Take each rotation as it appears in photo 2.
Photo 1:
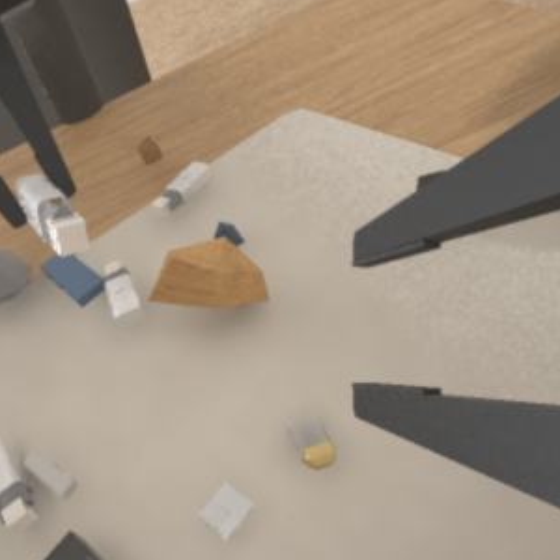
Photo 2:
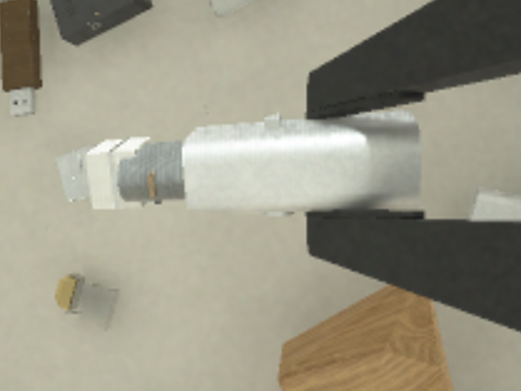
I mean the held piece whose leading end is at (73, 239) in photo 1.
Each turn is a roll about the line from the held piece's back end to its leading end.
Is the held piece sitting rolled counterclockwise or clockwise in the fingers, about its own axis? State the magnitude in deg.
18° counterclockwise

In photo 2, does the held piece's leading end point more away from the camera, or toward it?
Away

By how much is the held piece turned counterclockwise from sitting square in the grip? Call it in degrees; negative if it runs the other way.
18
